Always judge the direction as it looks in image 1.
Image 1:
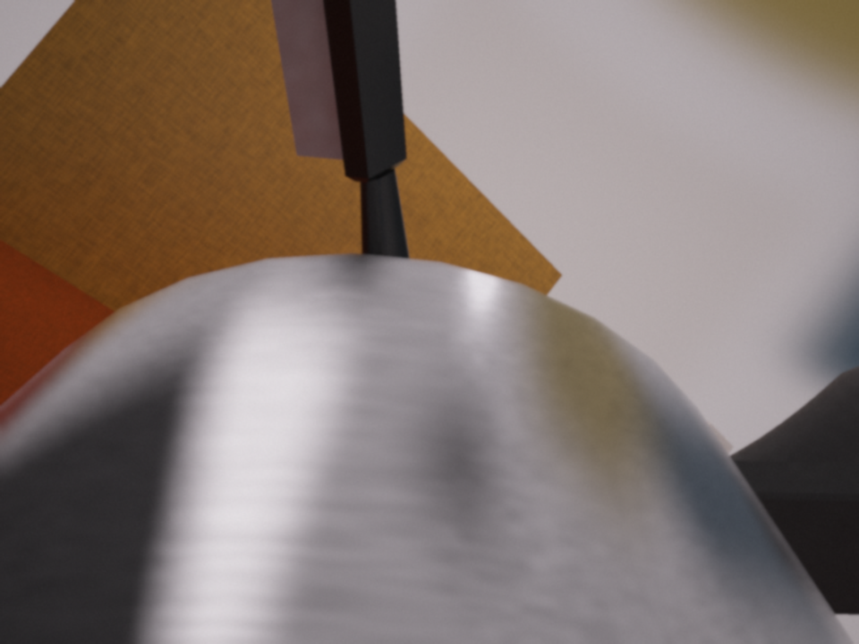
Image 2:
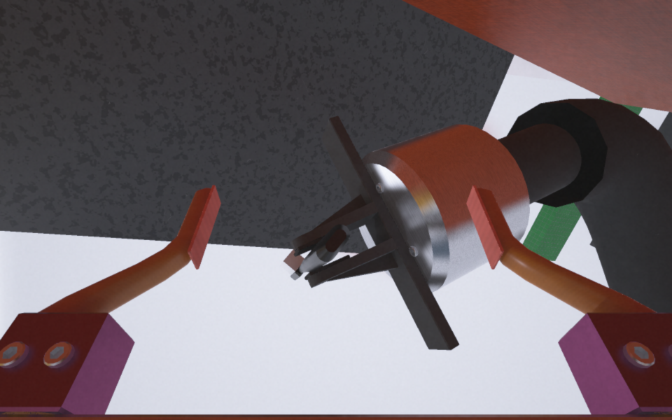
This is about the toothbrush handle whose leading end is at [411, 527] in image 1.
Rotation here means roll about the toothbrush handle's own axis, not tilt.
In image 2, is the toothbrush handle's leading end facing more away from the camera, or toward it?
Toward

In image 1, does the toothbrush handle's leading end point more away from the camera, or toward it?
Away

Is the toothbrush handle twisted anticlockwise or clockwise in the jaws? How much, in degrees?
Clockwise, 26 degrees

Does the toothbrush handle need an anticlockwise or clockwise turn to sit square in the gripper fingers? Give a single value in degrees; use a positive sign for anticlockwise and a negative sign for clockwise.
26
